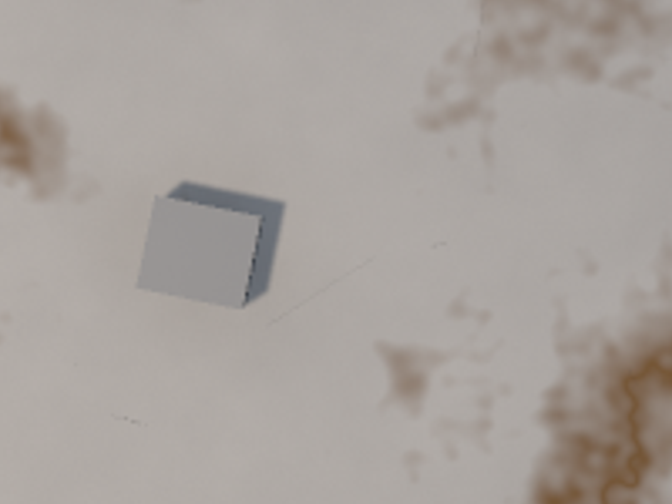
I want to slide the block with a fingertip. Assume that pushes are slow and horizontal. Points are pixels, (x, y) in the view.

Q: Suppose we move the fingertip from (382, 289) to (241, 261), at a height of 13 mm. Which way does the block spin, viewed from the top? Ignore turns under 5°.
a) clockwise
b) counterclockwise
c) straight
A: c
